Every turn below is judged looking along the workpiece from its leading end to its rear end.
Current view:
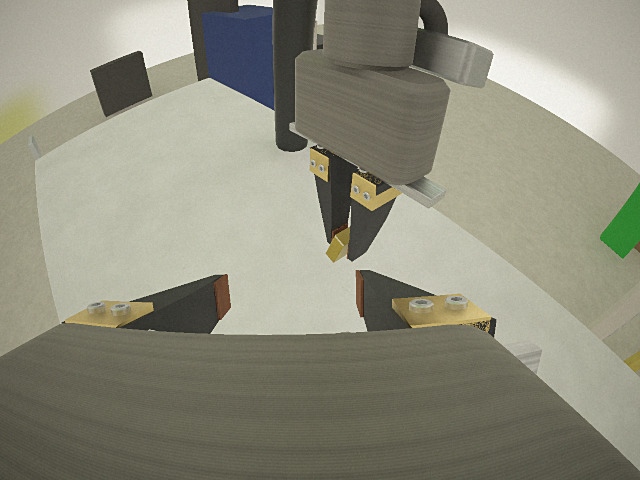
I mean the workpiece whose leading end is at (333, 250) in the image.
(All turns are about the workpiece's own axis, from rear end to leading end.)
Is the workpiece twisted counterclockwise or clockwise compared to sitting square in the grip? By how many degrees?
19 deg clockwise
